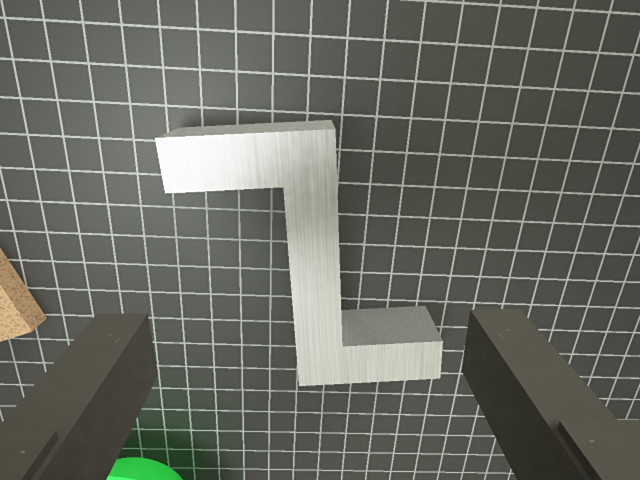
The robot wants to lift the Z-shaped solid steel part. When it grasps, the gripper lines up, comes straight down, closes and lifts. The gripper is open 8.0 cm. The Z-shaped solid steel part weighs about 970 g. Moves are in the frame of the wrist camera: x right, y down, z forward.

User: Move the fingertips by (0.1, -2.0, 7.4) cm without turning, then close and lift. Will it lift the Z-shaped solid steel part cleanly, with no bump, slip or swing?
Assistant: Yes.
